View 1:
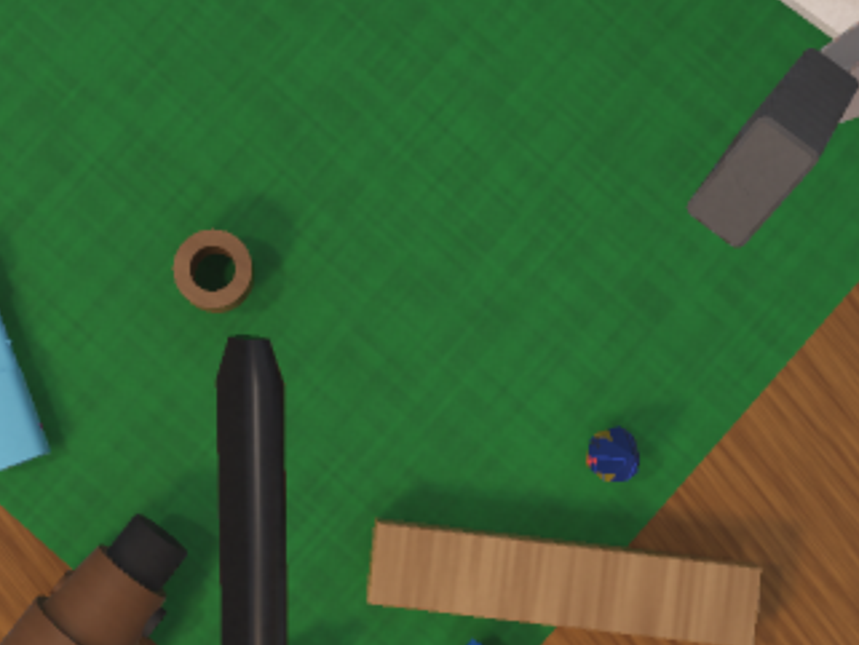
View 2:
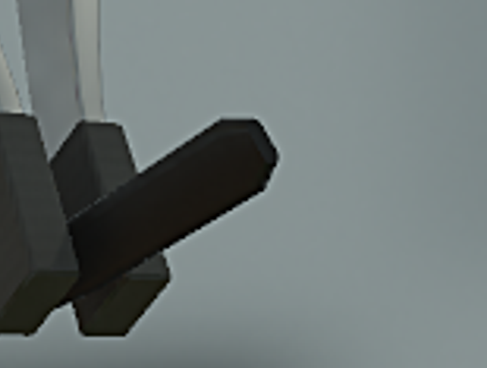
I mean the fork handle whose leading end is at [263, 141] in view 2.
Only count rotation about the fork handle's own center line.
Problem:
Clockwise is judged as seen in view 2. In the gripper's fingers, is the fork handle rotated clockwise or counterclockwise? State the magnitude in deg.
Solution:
28 deg counterclockwise
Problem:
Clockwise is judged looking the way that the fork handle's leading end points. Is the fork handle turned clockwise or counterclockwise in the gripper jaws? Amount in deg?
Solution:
28 deg clockwise
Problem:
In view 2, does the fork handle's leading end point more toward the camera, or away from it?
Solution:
Toward
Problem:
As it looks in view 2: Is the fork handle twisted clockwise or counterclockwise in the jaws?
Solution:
Counterclockwise
